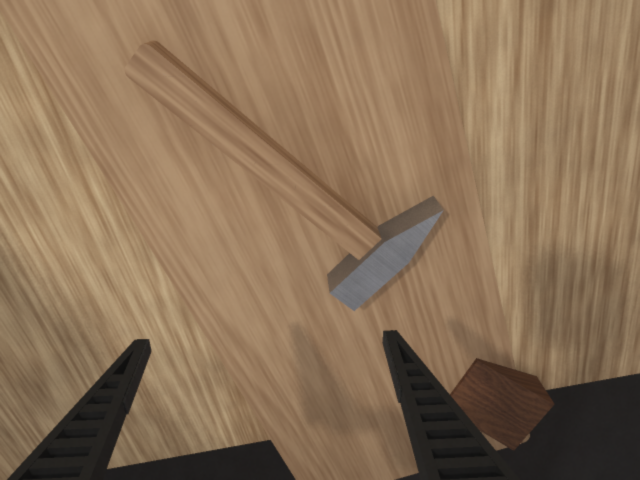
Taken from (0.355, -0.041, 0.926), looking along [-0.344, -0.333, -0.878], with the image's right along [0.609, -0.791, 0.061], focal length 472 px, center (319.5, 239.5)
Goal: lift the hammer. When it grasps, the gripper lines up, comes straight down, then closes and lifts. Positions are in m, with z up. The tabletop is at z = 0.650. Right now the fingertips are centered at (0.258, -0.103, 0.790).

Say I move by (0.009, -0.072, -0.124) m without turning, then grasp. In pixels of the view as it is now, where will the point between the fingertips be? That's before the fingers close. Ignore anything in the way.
(375, 253)

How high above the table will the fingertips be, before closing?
0.016 m

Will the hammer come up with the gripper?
Yes.

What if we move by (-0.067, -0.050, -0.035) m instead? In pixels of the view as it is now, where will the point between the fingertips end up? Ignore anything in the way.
(276, 421)

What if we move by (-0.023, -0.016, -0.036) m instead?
(270, 336)
